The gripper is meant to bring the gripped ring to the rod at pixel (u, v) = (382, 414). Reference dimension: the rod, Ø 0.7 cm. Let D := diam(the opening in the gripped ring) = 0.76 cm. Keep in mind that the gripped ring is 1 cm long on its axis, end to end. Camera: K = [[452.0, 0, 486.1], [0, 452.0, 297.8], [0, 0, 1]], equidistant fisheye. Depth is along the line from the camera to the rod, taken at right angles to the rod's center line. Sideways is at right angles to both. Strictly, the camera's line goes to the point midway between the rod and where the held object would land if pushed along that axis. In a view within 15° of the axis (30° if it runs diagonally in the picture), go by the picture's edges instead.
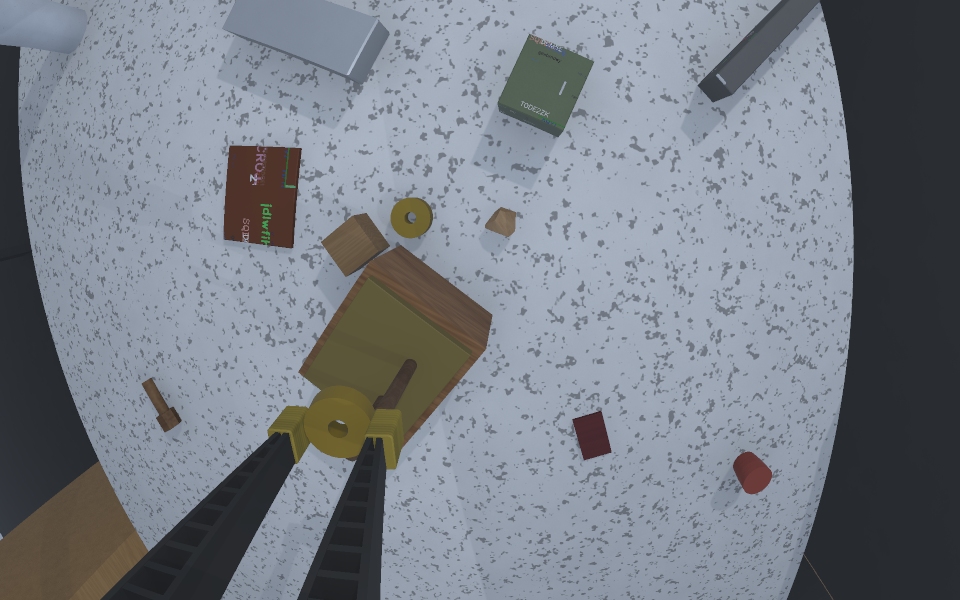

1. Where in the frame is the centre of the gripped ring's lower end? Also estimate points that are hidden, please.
(342, 415)
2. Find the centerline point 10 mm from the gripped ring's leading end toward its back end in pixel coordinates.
(337, 429)
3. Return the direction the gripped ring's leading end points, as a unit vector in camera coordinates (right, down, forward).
[-0.11, -0.26, 0.96]
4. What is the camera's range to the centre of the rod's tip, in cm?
19.1 cm
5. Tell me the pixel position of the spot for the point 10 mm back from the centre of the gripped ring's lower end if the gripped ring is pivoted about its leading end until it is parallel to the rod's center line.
(333, 428)
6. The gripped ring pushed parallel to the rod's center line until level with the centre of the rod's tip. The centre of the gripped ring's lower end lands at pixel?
(357, 395)
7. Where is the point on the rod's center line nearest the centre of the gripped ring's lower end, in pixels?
(369, 435)
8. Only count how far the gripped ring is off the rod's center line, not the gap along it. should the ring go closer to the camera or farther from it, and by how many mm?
farther from the camera, 0.8 mm
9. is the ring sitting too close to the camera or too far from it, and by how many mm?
too close to the camera, 0.8 mm
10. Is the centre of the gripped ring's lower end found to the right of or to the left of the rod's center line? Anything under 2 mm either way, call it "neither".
Left
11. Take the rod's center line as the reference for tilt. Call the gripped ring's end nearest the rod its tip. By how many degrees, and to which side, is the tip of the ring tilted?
9° to the left
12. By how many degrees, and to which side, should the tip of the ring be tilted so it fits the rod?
9° to the right
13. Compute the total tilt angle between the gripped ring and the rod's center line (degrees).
10
